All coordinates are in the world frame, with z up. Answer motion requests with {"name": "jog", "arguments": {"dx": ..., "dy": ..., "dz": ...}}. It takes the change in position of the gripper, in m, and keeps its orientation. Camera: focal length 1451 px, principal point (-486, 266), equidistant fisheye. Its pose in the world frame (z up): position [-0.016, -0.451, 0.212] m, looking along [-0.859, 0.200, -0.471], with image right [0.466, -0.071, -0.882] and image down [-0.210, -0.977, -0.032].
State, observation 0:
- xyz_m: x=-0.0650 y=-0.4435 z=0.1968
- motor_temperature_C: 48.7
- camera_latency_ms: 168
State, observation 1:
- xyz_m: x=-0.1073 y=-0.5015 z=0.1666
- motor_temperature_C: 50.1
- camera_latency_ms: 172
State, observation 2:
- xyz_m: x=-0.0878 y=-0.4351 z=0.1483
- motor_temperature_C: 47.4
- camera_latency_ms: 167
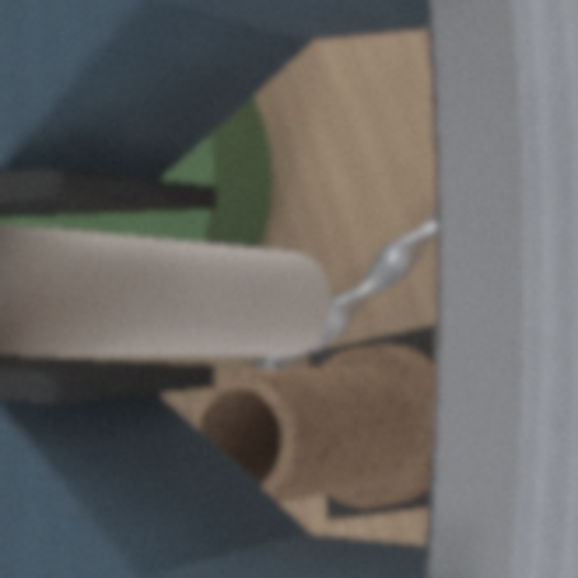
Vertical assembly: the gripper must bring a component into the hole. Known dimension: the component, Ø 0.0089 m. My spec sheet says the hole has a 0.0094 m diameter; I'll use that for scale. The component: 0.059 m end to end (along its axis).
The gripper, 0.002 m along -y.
{"name": "jog", "arguments": {"dx": 0.0000, "dy": -0.0020, "dz": 0.0000}}
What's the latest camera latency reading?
167 ms
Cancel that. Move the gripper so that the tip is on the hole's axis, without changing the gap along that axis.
{"name": "jog", "arguments": {"dx": -0.0075, "dy": -0.0109, "dz": 0.0000}}
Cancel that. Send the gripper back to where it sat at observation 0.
{"name": "jog", "arguments": {"dx": 0.0228, "dy": -0.0084, "dz": 0.0485}}
